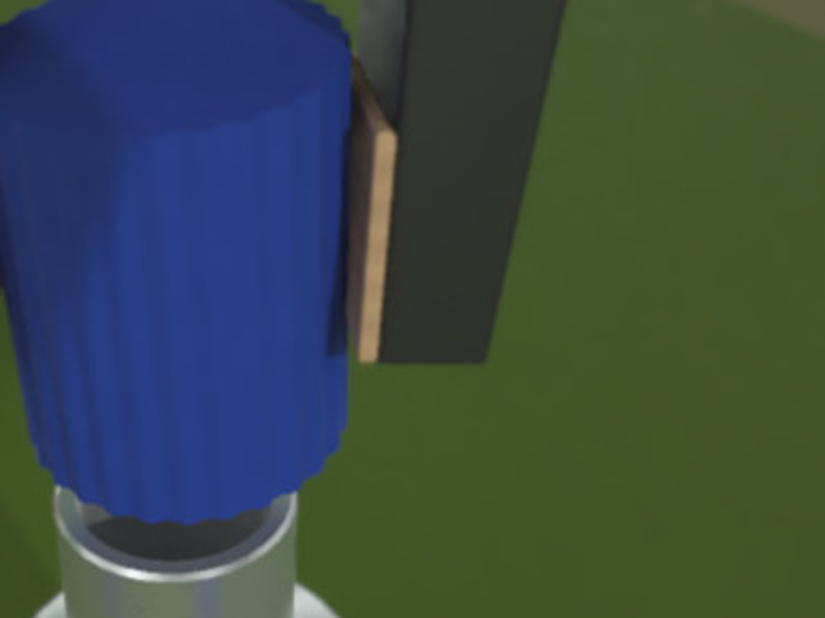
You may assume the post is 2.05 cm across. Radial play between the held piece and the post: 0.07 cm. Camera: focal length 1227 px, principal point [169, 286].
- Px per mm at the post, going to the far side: 7.8
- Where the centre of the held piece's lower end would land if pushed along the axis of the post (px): [190, 491]
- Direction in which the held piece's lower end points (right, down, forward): [0.07, 0.82, 0.56]
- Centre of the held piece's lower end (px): [187, 409]

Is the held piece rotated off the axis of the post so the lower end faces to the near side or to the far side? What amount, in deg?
3° to the far side
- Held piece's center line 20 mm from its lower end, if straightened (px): [179, 186]
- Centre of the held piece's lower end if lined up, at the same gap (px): [171, 409]
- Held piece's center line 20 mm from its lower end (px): [169, 195]

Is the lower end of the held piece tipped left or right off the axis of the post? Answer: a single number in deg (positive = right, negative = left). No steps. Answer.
2

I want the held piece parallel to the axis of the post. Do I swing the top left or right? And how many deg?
2° right

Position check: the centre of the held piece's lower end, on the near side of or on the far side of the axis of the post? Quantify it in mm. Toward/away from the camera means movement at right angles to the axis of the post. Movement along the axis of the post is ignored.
0.1 mm to the near side
